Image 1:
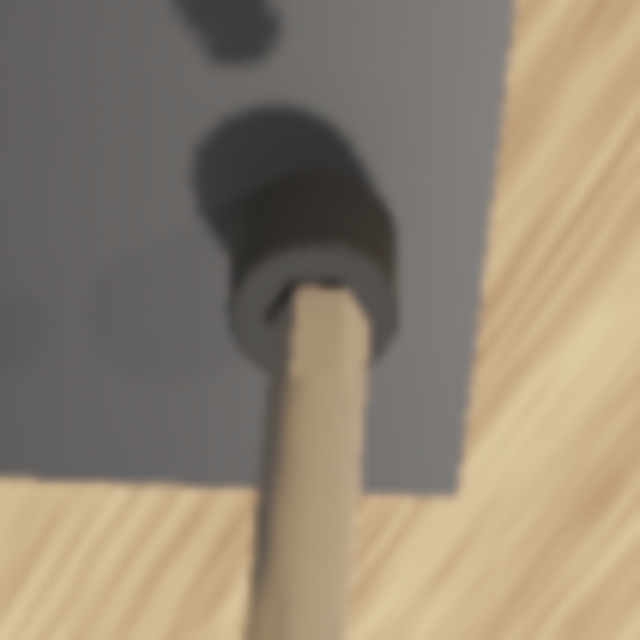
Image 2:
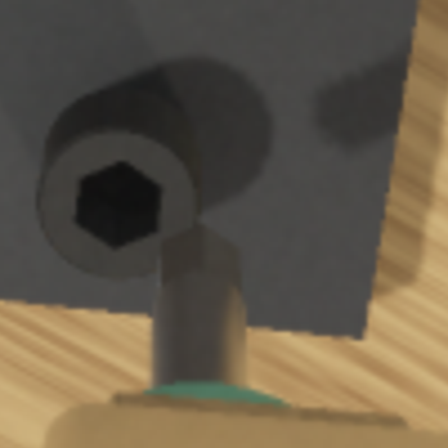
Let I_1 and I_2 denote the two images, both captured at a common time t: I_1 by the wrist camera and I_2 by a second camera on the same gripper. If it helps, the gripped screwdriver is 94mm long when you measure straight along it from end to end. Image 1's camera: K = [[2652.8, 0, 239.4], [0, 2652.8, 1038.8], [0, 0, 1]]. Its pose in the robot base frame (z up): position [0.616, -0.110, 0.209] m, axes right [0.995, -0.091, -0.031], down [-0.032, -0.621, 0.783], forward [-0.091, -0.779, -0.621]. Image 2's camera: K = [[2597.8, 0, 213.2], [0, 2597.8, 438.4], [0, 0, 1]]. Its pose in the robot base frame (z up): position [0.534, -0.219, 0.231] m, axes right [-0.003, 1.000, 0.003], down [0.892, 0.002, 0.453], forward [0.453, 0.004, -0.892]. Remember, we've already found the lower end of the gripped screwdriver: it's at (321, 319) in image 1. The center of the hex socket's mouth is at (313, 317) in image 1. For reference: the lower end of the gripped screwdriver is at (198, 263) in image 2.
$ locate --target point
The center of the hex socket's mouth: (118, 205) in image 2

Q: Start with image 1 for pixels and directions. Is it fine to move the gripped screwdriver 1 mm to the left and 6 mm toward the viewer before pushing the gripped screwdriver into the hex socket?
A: Not yet. That move goes the wrong way. Swing the gripped screwdriver's back end 2 deg to the right, pivoting on its tip. Move the gripped screwdriver 1 mm to the left and 6 mm away from the viewer. Then slide it straight in.
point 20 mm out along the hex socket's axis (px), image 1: (309, 501)
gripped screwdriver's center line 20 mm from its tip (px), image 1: (305, 514)
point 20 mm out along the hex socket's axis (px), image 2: (109, 315)
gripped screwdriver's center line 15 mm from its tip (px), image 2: (198, 344)
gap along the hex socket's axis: 8 mm
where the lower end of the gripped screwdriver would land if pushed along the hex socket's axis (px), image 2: (198, 219)
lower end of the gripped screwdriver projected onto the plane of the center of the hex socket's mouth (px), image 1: (322, 245)
